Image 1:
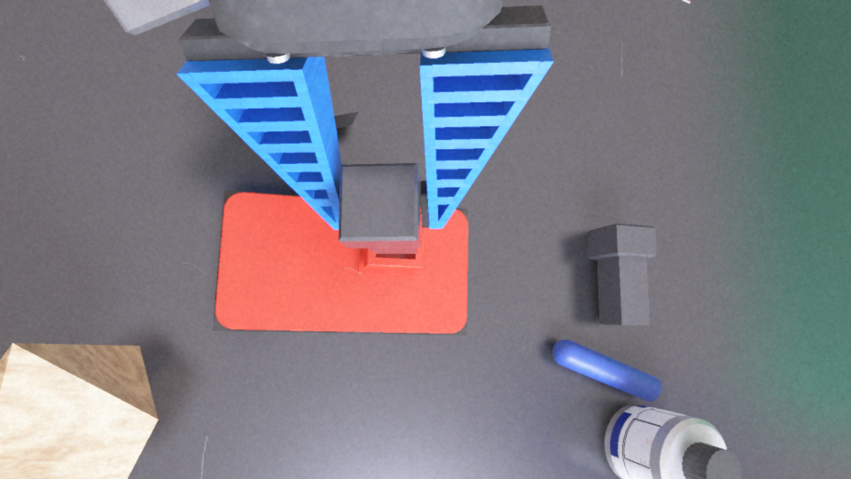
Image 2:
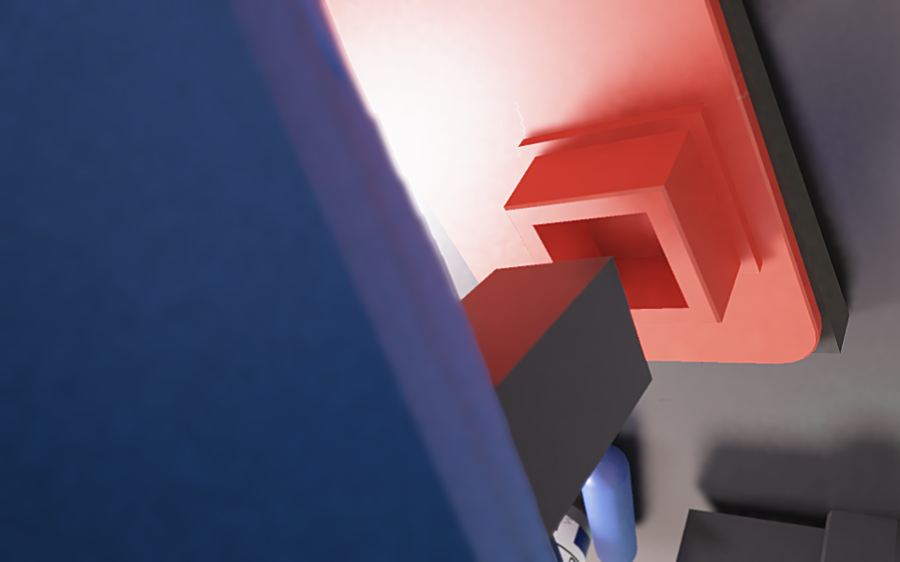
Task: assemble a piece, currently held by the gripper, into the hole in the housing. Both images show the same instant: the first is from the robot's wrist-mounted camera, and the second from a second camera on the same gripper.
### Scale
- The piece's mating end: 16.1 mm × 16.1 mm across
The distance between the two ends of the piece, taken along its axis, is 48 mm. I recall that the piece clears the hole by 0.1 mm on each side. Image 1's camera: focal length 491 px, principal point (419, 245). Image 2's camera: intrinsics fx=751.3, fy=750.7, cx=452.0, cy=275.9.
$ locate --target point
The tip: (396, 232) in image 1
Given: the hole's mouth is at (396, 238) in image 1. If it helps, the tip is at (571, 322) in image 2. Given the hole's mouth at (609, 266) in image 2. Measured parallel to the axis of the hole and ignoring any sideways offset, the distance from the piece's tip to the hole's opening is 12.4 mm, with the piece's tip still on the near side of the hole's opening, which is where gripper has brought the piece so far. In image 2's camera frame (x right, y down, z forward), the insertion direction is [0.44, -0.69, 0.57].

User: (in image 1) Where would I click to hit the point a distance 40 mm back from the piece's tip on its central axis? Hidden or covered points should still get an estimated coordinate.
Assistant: (381, 207)
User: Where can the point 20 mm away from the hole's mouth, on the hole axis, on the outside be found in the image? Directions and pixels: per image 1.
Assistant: (406, 230)
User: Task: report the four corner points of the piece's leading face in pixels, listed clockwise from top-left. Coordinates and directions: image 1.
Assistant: (375, 212), (417, 211), (417, 253), (374, 253)
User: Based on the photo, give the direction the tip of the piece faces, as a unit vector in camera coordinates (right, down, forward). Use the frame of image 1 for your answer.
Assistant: [0.06, 0.16, 0.99]
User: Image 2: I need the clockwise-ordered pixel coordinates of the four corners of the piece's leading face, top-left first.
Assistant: (495, 268), (613, 255), (652, 379), (536, 378)
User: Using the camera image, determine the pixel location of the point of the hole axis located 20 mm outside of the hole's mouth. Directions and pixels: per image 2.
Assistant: (554, 384)
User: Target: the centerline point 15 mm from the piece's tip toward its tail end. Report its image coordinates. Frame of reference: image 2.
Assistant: (510, 393)
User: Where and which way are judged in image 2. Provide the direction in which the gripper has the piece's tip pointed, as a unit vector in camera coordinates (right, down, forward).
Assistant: [0.54, -0.46, 0.70]
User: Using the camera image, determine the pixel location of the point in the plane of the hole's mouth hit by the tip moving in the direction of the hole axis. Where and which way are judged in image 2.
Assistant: (605, 252)
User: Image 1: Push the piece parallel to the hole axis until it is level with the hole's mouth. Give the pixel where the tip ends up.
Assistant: (390, 237)
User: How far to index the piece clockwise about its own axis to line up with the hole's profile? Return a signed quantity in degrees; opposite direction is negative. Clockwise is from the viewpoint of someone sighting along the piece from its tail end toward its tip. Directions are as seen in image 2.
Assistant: +1
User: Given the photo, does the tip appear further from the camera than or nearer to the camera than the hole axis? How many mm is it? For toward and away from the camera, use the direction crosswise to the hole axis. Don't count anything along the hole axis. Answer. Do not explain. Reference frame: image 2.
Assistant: Nearer, 2 mm
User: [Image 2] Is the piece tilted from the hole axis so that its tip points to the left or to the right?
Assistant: Right
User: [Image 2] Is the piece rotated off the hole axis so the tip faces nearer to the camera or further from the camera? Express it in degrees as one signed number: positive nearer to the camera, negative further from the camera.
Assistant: -13
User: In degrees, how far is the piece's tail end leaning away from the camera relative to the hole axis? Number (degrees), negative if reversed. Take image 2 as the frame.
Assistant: -13
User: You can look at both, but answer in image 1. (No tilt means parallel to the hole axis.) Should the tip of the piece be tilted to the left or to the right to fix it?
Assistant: The tip should be tilted to the left.
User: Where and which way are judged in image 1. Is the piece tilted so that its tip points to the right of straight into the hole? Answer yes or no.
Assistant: yes
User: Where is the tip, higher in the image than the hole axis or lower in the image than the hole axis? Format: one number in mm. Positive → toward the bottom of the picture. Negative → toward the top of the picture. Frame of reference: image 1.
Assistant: 0
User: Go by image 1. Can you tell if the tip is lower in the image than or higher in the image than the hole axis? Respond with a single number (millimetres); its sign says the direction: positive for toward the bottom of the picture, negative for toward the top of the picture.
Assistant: 0
